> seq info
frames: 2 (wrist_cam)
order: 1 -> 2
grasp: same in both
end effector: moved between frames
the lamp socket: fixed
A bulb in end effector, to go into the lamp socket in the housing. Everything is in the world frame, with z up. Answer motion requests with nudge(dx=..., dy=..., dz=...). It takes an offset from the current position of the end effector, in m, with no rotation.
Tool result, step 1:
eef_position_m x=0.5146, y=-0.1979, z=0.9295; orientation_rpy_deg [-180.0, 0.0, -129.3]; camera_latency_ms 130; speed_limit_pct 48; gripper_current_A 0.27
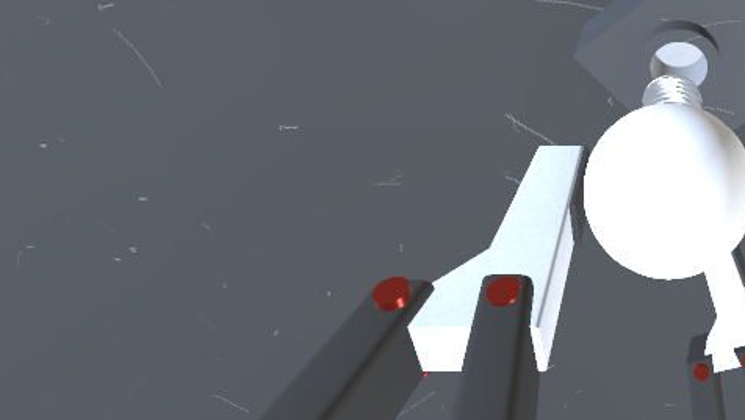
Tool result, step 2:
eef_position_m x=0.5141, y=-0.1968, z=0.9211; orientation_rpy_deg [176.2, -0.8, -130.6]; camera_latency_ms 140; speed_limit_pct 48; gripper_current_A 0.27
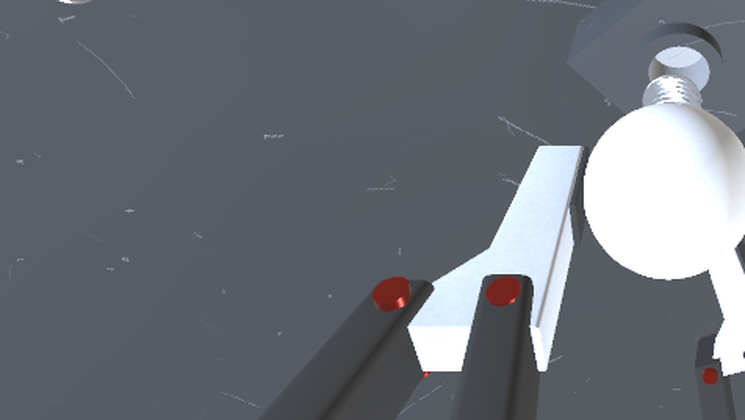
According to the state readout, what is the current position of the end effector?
x=0.5141, y=-0.1968, z=0.9211
